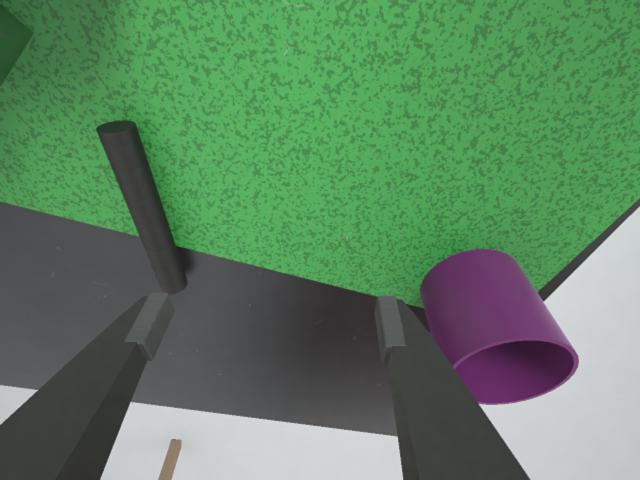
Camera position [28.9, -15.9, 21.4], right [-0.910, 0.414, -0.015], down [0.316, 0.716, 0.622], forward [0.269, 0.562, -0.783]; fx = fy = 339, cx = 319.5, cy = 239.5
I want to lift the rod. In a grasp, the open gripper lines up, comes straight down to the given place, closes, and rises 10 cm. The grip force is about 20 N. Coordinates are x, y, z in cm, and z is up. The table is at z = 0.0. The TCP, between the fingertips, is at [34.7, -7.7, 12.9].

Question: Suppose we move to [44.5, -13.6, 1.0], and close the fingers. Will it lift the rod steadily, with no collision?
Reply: Yes

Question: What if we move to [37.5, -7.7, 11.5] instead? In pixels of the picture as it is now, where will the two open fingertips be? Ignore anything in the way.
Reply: [133, 293] and [311, 295]

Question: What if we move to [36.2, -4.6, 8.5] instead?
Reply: [216, 280] and [358, 282]

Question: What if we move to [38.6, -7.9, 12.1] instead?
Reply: [103, 309] and [284, 311]

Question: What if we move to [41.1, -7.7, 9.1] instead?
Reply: [100, 277] and [249, 279]
